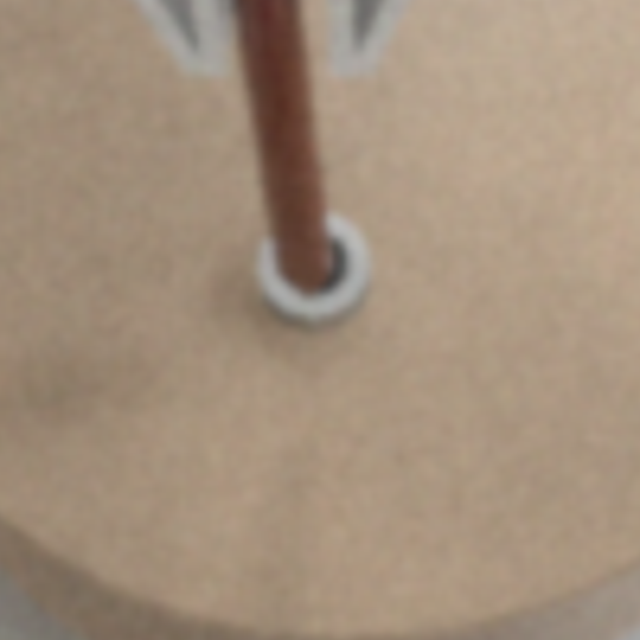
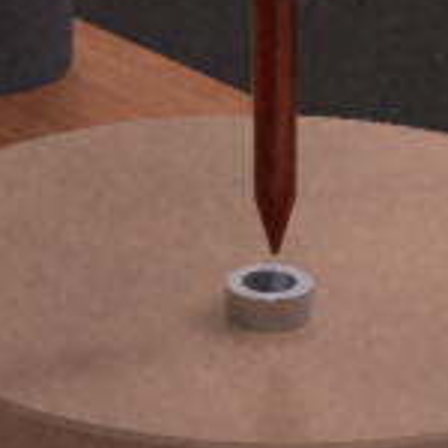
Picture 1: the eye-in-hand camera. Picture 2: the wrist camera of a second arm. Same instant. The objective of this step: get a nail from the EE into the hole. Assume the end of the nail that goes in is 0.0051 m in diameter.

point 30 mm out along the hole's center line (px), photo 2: (275, 46)

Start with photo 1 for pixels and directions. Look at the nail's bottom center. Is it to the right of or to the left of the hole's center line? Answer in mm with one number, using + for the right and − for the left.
-1

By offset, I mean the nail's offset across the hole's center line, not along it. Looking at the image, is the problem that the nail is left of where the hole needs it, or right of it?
It's left of it.
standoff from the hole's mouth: 6 mm

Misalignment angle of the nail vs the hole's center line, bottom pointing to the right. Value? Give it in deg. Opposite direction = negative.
+1
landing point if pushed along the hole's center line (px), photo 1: (310, 320)
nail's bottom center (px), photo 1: (308, 296)
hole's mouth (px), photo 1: (314, 263)

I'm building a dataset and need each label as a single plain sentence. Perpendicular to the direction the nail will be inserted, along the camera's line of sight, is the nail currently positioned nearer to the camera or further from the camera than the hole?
It is positioned nearer to the camera.

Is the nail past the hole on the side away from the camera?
No
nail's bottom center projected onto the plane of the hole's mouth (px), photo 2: (273, 301)
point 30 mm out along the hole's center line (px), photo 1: (304, 121)
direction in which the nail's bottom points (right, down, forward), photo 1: [0.02, 0.50, 0.86]
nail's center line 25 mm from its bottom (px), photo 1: (291, 178)
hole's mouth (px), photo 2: (269, 281)
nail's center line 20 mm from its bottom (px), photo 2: (275, 95)
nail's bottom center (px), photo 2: (275, 254)
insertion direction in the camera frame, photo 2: [-0.05, 0.92, 0.38]
